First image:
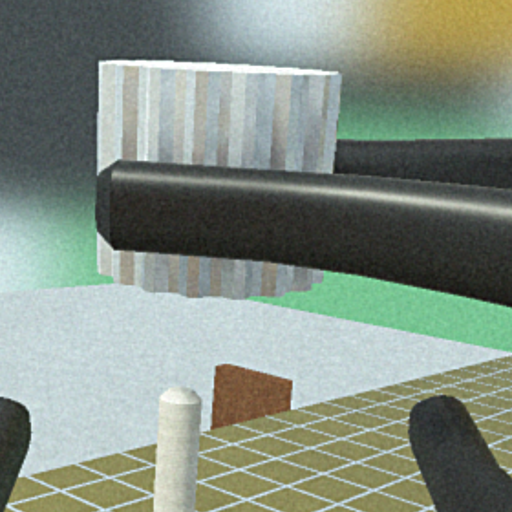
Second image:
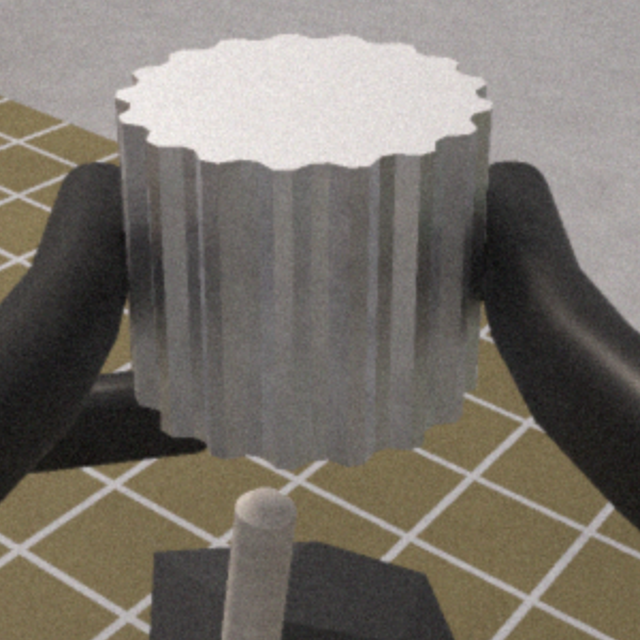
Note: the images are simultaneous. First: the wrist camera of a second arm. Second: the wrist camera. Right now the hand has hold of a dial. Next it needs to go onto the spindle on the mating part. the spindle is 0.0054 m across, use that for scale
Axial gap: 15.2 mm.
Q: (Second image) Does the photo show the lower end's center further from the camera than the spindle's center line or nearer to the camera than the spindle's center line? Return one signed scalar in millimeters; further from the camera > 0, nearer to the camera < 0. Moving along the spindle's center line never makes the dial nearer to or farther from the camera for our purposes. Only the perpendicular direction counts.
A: -2

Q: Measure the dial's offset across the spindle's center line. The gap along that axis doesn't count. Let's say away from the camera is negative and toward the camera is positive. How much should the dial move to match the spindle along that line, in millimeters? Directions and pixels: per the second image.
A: -2 mm

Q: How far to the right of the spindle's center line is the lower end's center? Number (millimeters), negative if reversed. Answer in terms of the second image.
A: +2

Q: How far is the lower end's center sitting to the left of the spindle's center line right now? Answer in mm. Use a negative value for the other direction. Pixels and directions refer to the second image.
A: -2

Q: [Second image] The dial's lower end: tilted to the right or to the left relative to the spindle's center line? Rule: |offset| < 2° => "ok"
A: Right

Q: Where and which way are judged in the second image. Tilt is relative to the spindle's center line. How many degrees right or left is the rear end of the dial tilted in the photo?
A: 6.2° left.
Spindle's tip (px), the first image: (181, 389)
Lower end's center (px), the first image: (209, 270)
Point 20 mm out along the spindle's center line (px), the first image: (191, 230)
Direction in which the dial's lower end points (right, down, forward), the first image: [-0.05, 0.93, 0.36]
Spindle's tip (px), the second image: (267, 498)
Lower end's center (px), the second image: (303, 366)
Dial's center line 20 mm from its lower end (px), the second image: (303, 141)
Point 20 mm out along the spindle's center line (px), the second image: (290, 299)
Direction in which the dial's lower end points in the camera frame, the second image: [0.01, 0.91, 0.41]
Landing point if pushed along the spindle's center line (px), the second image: (285, 516)
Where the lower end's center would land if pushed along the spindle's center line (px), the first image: (201, 388)
